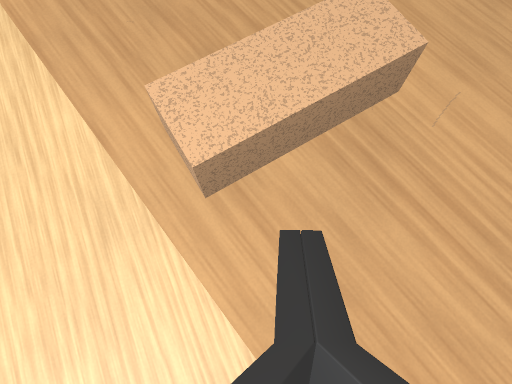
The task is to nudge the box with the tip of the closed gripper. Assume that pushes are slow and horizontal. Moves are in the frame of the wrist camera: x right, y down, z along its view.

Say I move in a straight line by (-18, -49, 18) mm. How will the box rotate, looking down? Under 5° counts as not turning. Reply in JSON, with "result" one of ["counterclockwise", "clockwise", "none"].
{"result": "clockwise"}
